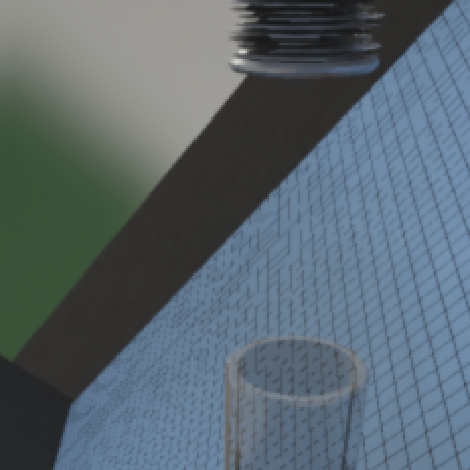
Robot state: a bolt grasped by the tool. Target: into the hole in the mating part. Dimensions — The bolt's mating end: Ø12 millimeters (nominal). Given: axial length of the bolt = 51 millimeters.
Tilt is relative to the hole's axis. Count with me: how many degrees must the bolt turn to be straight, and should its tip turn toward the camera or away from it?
3 degrees, away from the camera.
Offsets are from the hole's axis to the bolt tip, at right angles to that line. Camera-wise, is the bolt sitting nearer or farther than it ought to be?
nearer
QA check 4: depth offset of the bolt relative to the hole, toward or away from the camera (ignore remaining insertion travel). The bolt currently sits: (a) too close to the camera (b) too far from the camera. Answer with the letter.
a
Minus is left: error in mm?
-1 mm
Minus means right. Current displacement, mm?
1 mm
